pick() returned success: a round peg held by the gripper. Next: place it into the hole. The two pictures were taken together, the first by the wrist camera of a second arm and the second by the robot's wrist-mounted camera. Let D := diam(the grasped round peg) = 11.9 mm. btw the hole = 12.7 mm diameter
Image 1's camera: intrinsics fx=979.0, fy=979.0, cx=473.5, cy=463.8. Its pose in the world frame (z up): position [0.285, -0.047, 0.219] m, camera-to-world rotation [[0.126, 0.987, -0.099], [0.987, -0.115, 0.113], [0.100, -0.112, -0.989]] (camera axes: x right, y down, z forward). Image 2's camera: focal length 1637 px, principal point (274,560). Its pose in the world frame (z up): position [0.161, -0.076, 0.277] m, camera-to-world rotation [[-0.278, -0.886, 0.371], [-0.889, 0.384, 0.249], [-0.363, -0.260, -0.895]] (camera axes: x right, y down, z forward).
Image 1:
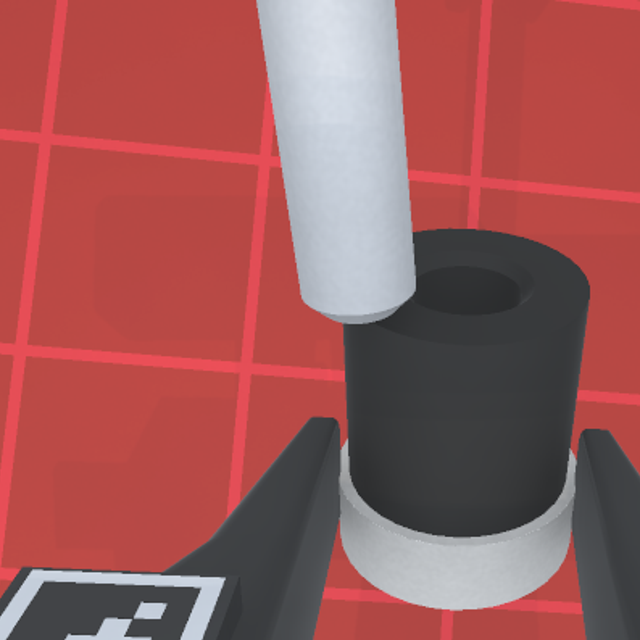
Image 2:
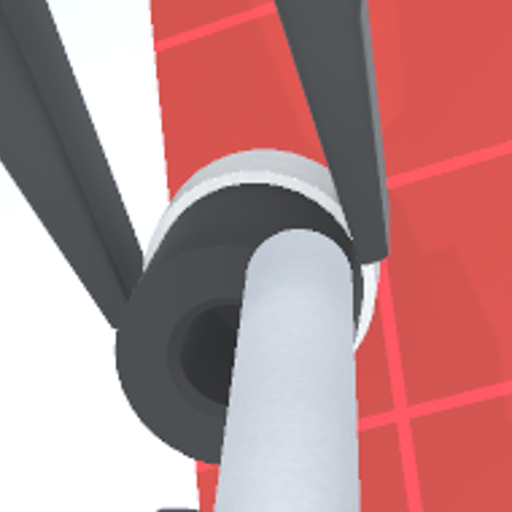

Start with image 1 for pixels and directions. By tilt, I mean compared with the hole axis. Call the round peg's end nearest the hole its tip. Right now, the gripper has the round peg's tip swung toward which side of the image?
Right

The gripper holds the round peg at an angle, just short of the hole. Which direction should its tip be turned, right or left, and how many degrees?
Left, 4 degrees

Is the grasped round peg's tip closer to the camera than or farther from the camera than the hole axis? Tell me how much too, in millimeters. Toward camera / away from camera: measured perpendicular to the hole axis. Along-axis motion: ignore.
closer, 7.4 mm

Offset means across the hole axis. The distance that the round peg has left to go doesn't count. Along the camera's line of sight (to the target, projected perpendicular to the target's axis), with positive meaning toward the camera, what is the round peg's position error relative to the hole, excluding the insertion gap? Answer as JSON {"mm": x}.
{"mm": 7.4}

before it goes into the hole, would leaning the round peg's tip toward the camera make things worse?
yes

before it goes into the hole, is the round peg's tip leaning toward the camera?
yes
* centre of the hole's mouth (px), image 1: (466,281)
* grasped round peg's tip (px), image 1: (360,306)
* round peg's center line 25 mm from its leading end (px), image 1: (332,53)
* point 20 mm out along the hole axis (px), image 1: (474,98)
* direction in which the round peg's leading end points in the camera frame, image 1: [0.03, 0.81, 0.59]
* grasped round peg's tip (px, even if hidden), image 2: (299,274)
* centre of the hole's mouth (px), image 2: (231,360)
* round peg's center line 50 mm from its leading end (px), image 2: (289,465)
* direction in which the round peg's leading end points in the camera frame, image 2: [0.03, -0.48, 0.88]
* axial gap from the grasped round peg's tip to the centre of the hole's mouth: 0.7 mm
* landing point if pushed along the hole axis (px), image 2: (300,272)
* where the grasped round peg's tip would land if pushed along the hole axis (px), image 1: (361,312)

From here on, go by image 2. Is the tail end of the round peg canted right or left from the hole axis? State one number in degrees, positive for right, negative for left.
5
